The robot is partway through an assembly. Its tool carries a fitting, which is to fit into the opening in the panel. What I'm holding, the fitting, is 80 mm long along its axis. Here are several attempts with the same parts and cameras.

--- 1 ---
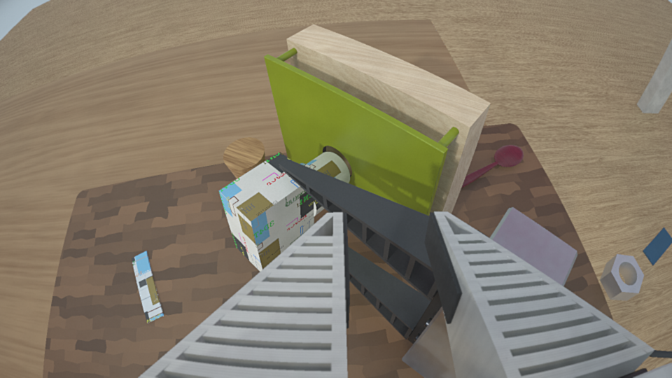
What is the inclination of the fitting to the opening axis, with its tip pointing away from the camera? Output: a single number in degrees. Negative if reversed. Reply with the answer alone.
7

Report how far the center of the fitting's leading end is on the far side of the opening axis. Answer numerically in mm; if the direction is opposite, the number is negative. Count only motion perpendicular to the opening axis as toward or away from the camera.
-1.8

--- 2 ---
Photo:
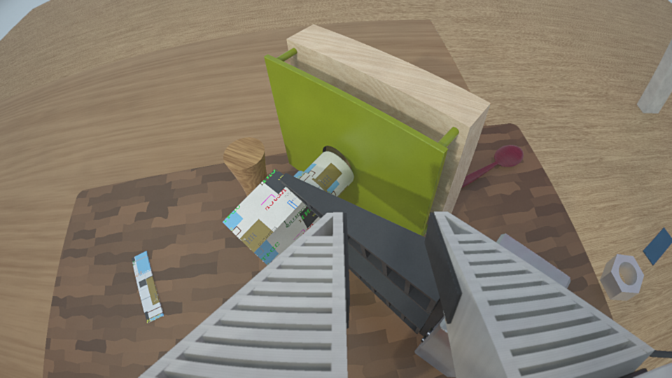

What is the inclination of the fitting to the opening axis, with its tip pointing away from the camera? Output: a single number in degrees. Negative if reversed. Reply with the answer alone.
-7

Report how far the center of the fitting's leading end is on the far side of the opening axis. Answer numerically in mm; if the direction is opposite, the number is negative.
-7.2

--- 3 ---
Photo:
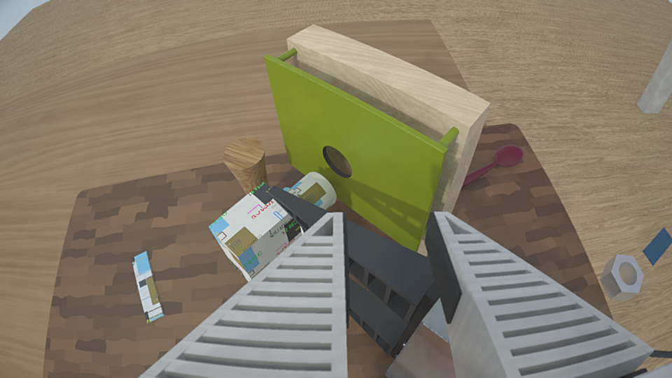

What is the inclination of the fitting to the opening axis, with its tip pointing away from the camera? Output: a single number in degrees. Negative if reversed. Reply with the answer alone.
2

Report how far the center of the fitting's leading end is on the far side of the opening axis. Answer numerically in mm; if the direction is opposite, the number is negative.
10.1

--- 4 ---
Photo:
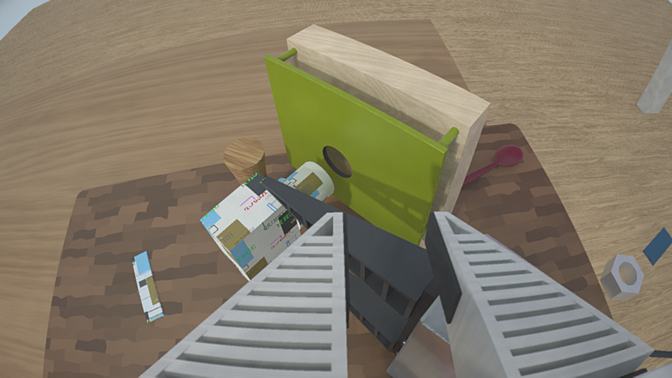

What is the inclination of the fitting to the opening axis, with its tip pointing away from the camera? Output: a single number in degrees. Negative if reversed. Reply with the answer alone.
0

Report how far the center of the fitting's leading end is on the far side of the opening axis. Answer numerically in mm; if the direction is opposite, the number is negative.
0.0

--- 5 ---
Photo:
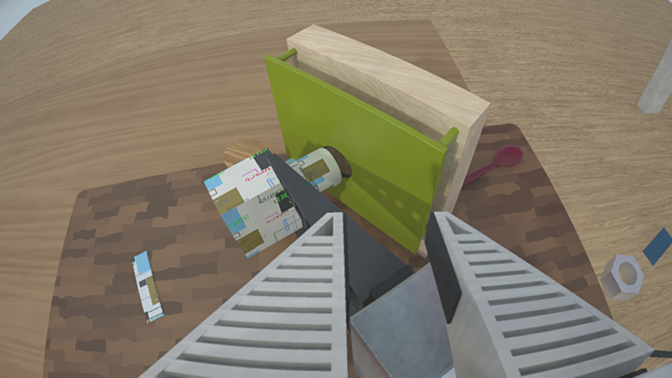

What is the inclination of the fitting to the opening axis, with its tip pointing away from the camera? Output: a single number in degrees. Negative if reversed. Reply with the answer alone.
-8

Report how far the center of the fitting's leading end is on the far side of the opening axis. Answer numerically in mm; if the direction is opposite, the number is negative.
-1.7

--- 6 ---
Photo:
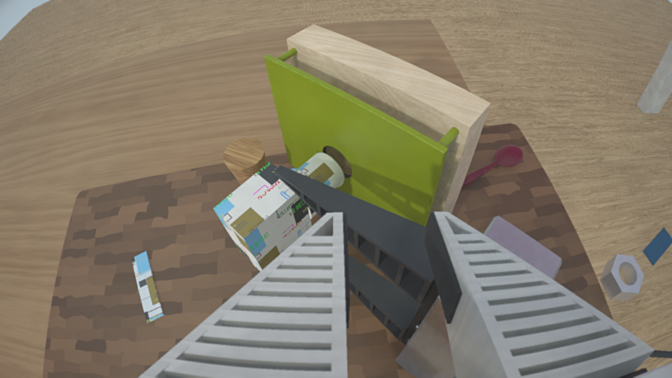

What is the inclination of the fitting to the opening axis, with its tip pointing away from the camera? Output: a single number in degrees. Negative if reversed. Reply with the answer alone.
0

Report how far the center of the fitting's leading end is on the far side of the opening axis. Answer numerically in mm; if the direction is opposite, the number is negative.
0.0

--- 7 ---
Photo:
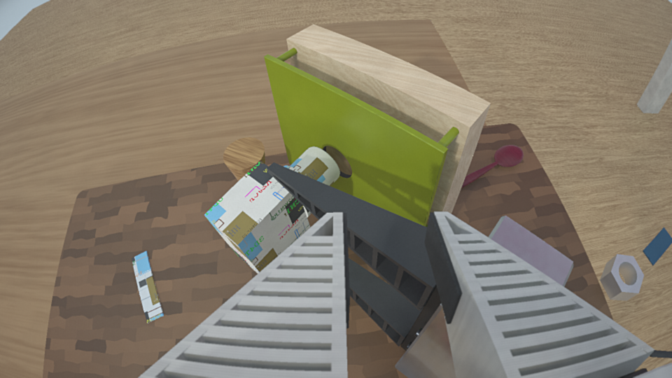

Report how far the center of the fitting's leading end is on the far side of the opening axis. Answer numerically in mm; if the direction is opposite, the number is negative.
-9.8

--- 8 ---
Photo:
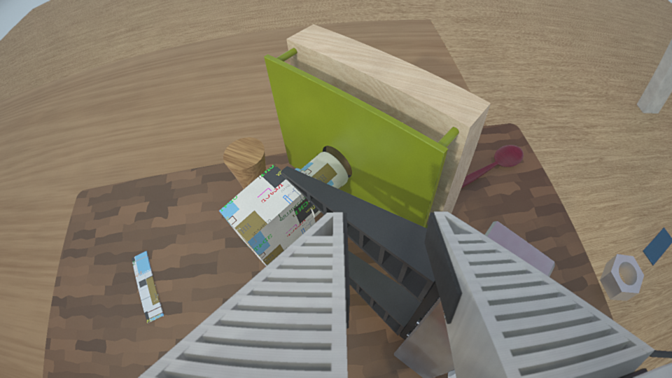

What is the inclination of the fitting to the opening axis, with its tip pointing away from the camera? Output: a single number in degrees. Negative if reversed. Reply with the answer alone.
-5

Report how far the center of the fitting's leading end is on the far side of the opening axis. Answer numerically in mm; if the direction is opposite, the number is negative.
2.5
